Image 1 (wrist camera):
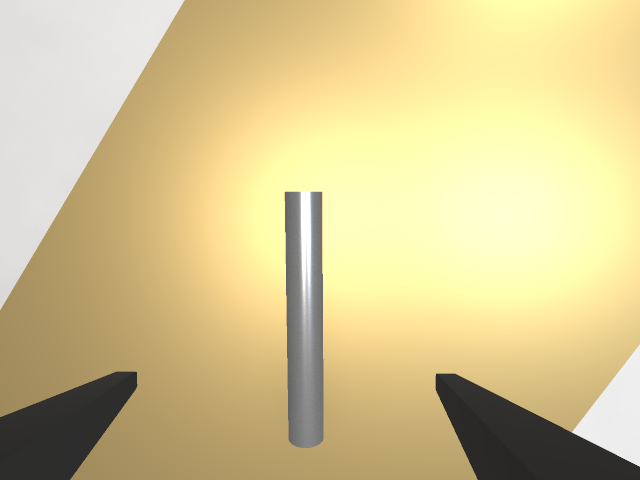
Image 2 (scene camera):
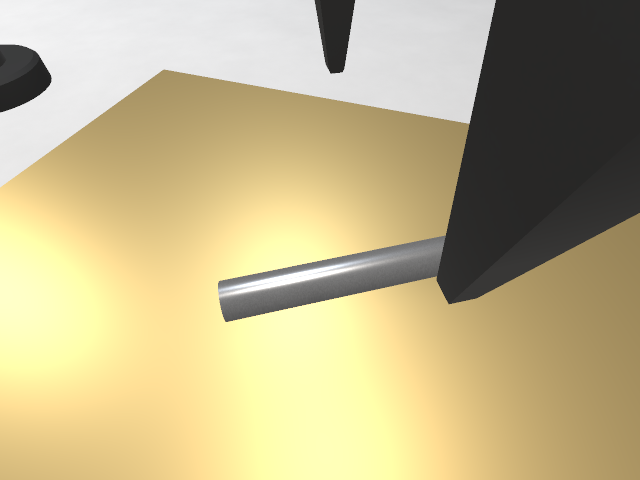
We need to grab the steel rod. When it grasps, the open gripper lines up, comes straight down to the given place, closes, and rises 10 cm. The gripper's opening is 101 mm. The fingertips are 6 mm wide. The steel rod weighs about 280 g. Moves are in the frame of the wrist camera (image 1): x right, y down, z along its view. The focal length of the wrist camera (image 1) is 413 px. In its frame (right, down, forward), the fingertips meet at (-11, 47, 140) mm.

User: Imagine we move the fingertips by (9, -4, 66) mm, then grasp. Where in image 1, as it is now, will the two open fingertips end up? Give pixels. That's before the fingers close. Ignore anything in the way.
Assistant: (214, 325) and (416, 326)

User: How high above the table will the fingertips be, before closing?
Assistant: 17 mm

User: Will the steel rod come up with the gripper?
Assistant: No
